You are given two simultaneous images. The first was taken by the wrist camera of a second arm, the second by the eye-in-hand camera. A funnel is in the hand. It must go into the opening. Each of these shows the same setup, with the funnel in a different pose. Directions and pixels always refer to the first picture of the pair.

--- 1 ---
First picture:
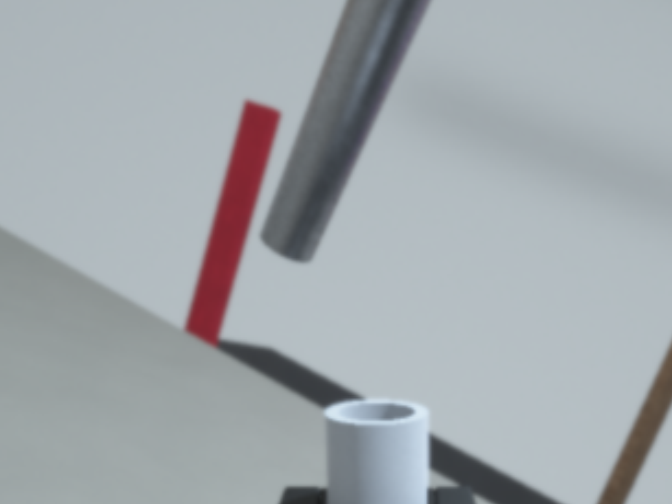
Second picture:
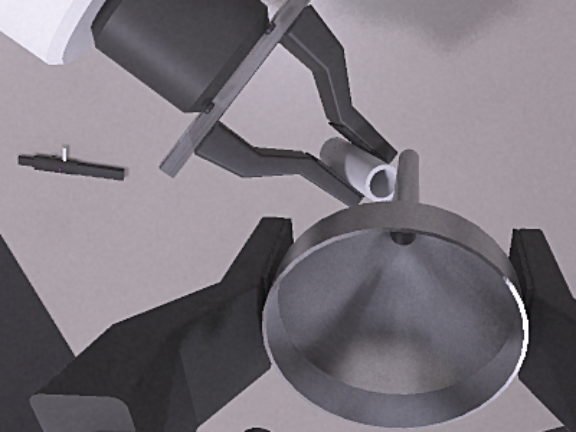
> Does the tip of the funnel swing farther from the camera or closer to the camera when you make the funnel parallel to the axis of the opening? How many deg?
20° closer
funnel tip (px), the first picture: [286, 246]
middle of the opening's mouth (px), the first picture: [376, 411]

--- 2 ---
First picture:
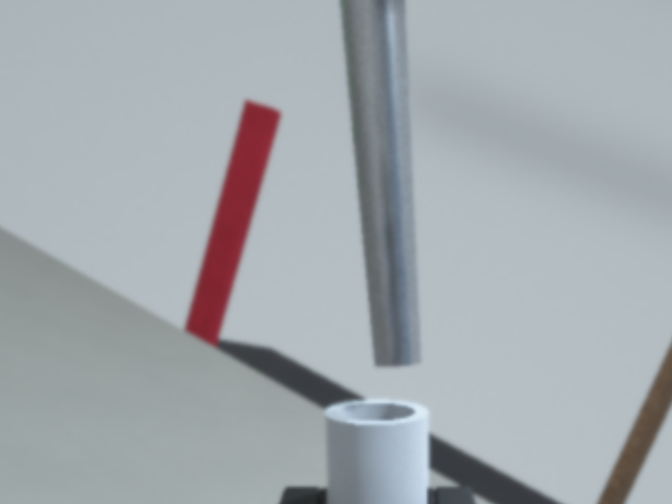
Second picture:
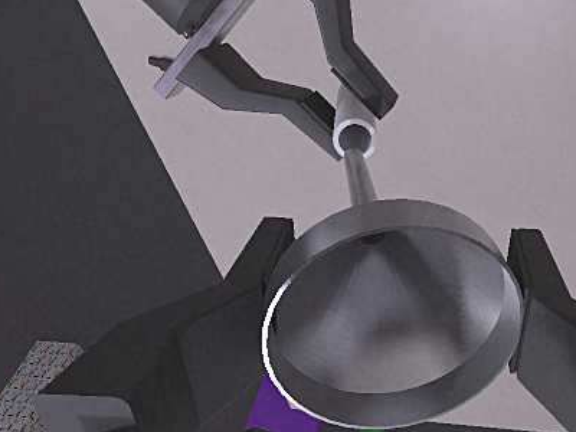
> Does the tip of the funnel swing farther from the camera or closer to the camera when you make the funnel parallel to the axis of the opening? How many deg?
4° farther
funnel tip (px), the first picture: [398, 364]
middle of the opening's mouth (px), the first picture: [376, 411]
